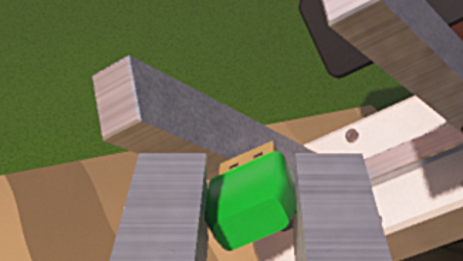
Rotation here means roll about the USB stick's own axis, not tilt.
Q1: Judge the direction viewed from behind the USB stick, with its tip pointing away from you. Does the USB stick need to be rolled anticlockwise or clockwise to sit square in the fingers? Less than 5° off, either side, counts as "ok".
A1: Clockwise
